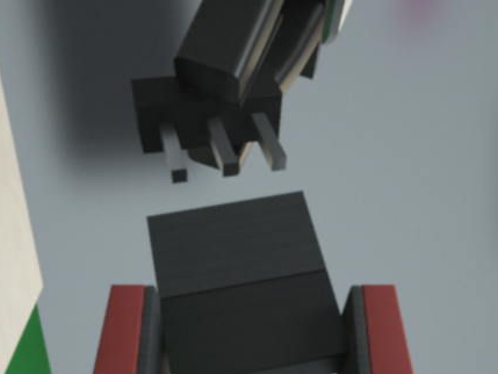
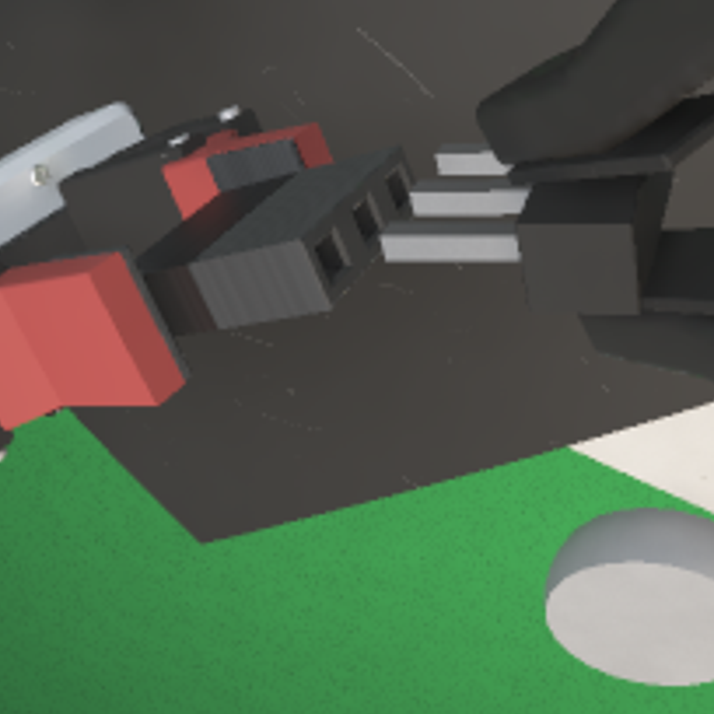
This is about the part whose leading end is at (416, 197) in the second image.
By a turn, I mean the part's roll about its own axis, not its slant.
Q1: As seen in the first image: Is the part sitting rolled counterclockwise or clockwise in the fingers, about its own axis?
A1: Clockwise
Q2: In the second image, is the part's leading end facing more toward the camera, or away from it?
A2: Away
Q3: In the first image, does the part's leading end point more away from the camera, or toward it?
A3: Toward
